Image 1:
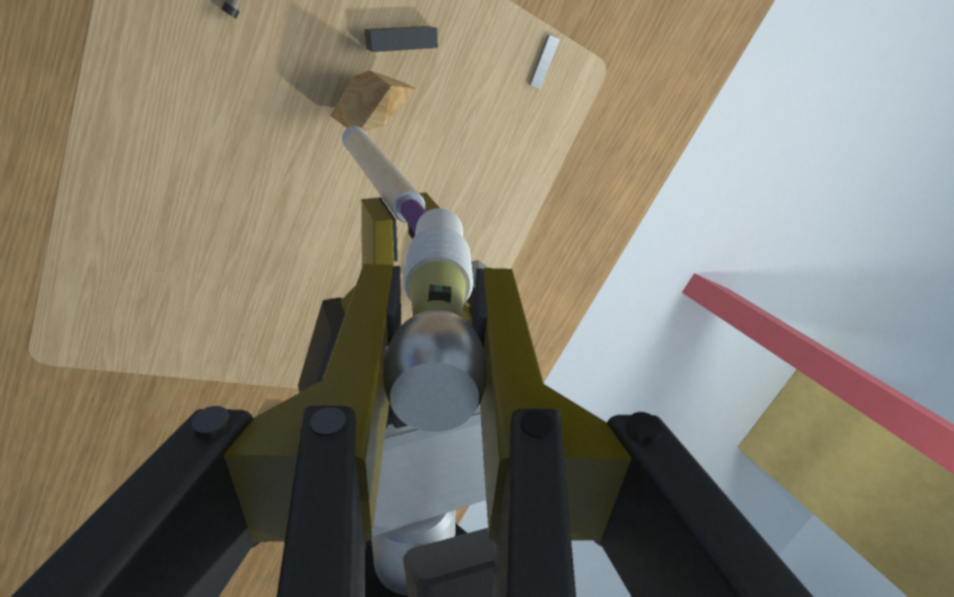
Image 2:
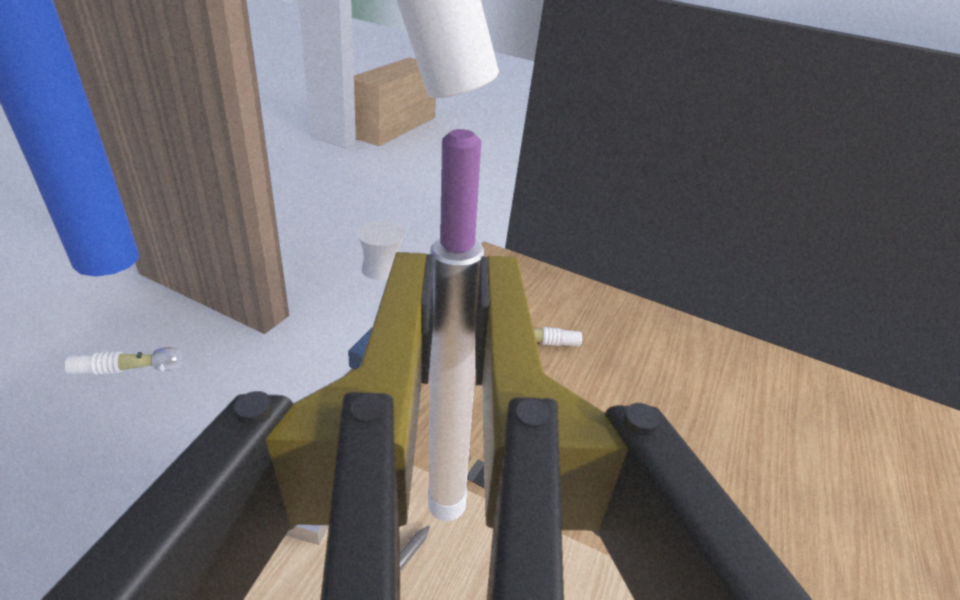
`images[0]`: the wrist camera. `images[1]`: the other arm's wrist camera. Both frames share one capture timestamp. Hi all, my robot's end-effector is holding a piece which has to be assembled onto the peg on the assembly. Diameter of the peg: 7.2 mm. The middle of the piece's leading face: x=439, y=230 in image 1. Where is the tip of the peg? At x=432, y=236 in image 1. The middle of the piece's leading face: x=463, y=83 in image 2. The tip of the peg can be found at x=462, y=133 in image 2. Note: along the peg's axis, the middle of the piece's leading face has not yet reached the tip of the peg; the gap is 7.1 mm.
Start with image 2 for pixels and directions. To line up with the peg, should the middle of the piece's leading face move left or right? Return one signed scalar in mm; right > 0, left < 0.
0.2

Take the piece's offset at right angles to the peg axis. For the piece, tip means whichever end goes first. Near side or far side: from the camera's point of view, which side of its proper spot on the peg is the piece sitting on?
Far side

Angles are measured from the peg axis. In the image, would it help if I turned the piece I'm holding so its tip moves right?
No

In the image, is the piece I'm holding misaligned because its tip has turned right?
Yes

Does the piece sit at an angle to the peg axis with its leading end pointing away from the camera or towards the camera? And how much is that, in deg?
Towards, 2 degrees

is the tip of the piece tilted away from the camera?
no
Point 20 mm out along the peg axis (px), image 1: x=455, y=265
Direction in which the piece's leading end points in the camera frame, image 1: [-0.05, -0.49, 0.87]
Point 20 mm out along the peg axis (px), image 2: x=467, y=8
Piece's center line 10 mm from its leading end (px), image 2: x=445, y=24
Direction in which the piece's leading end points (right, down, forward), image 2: [0.28, 0.78, 0.56]
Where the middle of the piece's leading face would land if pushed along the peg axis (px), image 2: x=461, y=123
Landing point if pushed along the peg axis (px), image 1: x=431, y=220
